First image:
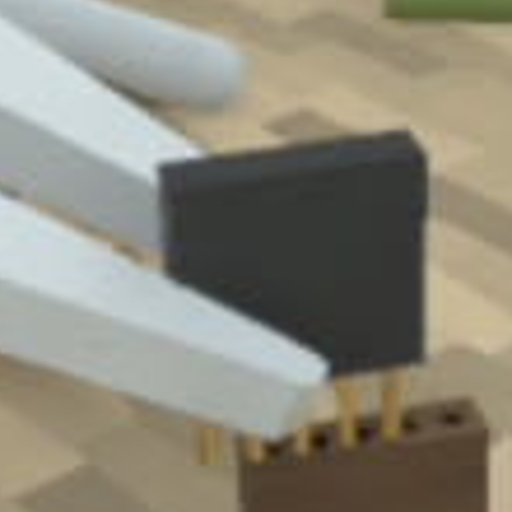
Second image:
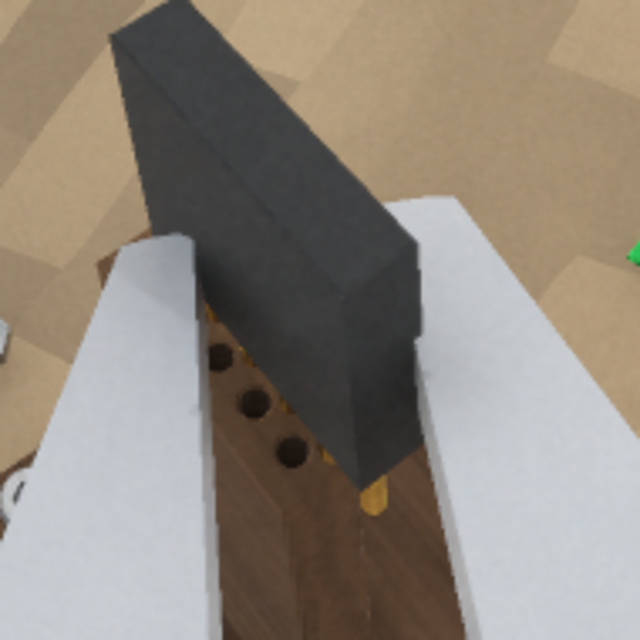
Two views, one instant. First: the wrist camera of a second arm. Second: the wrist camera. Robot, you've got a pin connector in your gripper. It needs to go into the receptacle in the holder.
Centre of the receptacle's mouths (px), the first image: (362, 433)
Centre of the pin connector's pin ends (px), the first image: (300, 447)
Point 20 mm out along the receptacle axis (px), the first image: (360, 275)
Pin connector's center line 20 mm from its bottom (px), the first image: (295, 287)
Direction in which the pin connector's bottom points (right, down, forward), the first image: [0.03, 0.91, 0.42]
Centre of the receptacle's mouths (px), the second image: (218, 355)
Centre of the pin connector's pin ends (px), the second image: (293, 402)
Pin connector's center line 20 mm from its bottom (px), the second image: (272, 259)
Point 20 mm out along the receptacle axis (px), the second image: (191, 213)
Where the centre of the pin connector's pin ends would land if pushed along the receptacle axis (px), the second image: (294, 408)
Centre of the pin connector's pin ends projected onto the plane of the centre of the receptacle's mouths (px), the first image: (301, 455)
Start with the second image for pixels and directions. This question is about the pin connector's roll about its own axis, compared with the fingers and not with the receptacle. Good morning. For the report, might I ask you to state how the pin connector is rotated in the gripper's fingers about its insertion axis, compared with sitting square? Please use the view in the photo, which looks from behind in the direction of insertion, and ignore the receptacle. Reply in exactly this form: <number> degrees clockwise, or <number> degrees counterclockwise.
30.0 degrees counterclockwise
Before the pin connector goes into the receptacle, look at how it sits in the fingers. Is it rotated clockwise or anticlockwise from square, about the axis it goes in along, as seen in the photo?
It's rotated anticlockwise from square.
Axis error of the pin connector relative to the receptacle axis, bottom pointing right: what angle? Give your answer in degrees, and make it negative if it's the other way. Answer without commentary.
0.0
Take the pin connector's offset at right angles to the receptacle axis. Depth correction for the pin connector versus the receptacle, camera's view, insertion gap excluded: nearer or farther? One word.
farther
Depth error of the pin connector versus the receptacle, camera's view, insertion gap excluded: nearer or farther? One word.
nearer
